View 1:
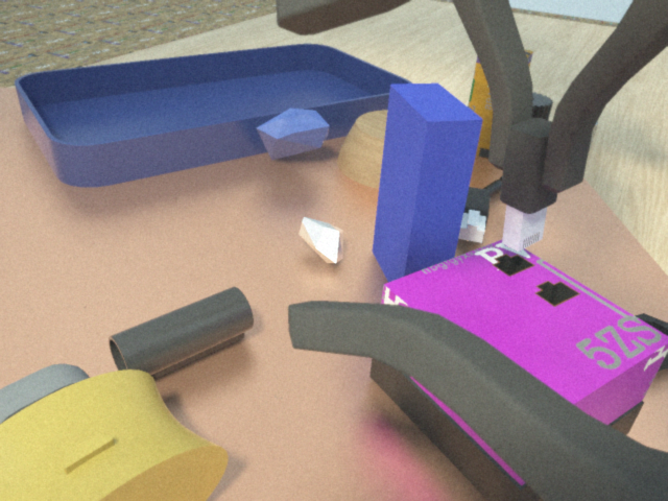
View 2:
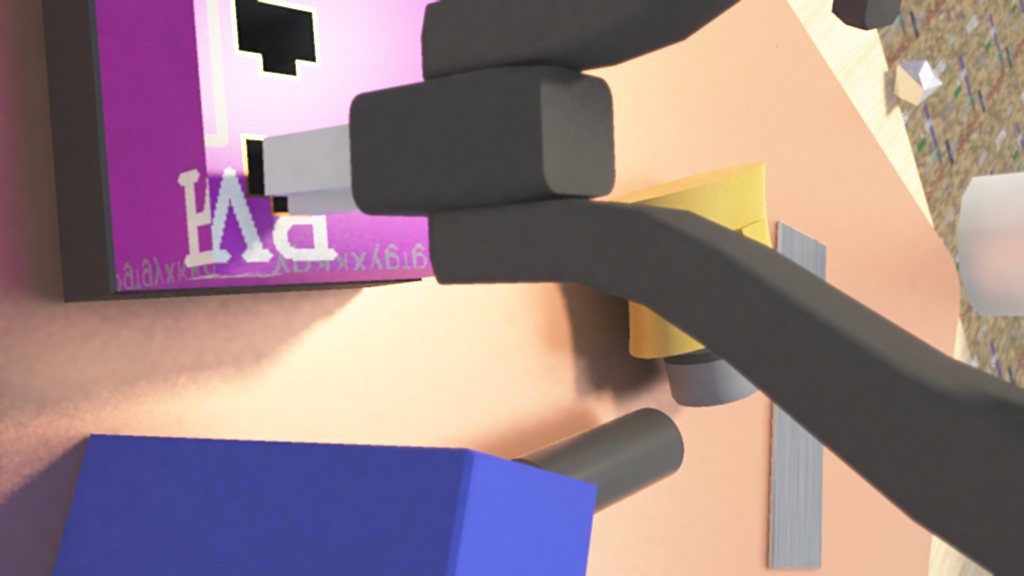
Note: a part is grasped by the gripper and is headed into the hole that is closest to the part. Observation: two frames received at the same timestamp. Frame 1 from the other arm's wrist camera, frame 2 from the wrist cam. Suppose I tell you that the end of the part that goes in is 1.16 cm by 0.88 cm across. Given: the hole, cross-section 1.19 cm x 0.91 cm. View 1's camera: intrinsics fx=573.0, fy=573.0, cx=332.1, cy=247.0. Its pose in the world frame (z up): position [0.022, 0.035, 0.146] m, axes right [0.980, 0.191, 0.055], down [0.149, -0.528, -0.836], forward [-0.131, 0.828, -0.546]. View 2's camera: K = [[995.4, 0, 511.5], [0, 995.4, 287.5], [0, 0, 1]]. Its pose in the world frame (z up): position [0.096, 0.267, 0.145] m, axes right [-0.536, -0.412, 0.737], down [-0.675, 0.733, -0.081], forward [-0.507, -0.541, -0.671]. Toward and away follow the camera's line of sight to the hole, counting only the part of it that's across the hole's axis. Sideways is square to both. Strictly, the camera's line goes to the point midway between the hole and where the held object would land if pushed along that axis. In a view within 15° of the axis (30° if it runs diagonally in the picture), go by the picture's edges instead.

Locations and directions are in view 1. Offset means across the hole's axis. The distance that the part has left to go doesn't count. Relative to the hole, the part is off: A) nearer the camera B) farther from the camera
B

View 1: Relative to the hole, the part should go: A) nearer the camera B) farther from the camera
A
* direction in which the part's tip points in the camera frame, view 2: [-0.80, 0.02, 0.60]

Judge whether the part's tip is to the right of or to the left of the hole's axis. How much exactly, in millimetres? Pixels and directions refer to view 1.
right, 0.6 mm

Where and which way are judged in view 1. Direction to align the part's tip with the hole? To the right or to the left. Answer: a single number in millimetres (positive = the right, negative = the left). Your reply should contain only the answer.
-0.6
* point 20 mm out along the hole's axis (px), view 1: [528, 212]
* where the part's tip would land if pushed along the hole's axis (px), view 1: [516, 260]

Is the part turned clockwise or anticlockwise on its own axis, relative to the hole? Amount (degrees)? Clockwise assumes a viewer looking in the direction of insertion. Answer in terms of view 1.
anticlockwise, 0.3°
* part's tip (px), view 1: [522, 241]
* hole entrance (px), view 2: [287, 168]
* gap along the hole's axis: 7.3 mm

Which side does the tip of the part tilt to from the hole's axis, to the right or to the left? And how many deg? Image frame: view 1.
right, 6.2°

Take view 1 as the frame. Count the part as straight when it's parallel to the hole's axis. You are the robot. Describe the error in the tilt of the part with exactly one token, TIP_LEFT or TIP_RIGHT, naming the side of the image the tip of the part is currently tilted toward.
TIP_RIGHT
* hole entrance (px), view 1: [513, 265]
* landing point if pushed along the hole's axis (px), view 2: [266, 178]
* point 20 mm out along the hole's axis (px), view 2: [391, 140]
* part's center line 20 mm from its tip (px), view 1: [529, 187]
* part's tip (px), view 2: [301, 169]

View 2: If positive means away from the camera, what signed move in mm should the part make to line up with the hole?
+3.6 mm

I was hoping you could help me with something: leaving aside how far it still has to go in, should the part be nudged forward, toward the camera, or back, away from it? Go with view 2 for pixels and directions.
back
